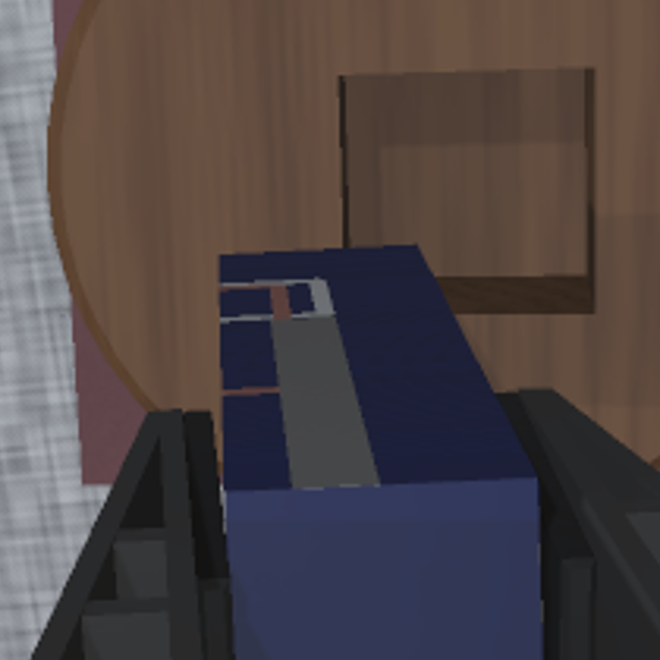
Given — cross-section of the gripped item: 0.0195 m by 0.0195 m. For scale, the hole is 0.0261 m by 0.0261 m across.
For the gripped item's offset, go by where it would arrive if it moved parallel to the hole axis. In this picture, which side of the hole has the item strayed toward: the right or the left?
It has strayed toward the left.
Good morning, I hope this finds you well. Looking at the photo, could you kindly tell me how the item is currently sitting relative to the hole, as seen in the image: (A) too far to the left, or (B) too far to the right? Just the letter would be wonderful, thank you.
A
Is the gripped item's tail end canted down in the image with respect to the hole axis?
no
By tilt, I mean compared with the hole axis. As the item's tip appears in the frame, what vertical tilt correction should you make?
Tip tilted up
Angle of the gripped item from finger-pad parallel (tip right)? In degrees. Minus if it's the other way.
2.0
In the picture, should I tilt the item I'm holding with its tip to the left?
No
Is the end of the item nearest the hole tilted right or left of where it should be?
left
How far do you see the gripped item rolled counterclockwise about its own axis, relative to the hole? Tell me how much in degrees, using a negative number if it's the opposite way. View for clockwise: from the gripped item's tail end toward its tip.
0.7
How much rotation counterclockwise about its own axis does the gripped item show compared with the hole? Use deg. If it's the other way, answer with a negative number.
0.7
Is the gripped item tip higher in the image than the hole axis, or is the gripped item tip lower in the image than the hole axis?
lower
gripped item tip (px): (321, 345)
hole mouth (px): (467, 194)
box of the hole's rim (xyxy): [337, 67, 596, 316]
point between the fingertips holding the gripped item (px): (352, 504)
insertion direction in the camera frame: [0.16, -0.24, 0.96]
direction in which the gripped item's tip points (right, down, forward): [0.06, -0.18, 0.98]
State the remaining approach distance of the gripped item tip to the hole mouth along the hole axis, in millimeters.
Can't tell exactly from nearly end-on: probably 13 to 36 mm. A look from the side would settle it.
